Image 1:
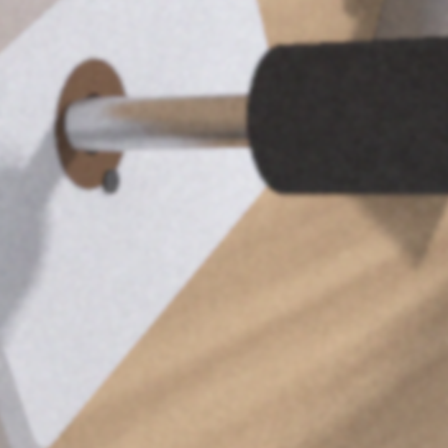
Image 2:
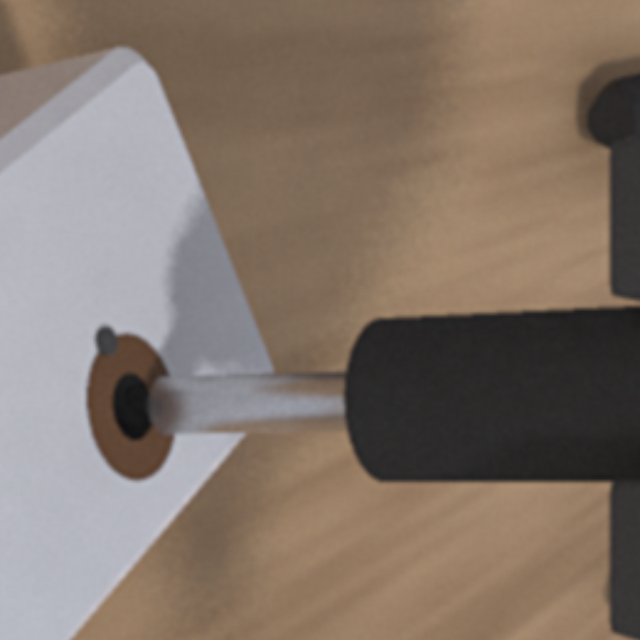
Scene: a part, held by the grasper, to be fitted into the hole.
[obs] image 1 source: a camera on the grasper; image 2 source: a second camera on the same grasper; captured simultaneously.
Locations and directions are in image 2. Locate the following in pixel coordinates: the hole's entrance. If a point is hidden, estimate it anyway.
(132, 406)

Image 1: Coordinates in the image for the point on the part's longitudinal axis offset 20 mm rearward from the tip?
(309, 119)

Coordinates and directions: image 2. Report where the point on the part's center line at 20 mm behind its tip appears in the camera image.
(412, 399)

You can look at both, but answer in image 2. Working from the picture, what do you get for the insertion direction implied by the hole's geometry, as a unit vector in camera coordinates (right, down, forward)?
[-0.84, 0.07, 0.53]

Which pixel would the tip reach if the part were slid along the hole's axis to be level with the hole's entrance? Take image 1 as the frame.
(72, 124)

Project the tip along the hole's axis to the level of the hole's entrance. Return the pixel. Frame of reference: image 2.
(155, 406)

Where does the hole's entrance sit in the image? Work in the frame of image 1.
(92, 124)

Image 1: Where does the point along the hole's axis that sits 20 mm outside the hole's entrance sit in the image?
(325, 138)

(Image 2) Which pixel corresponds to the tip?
(158, 405)

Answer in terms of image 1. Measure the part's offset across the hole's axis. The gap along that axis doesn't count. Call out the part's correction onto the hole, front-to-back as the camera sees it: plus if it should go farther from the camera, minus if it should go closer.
+2.6 mm

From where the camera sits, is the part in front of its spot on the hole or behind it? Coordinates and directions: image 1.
in front

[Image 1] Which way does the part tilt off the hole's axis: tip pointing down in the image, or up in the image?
down

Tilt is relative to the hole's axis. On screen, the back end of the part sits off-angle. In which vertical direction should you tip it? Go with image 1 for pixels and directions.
Down

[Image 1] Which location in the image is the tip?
(75, 125)

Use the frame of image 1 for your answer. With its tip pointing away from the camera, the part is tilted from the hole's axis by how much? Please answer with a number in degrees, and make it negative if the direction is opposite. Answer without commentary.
+1

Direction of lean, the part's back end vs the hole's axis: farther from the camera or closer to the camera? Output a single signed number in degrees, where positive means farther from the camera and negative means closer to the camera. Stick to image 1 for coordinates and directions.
-1
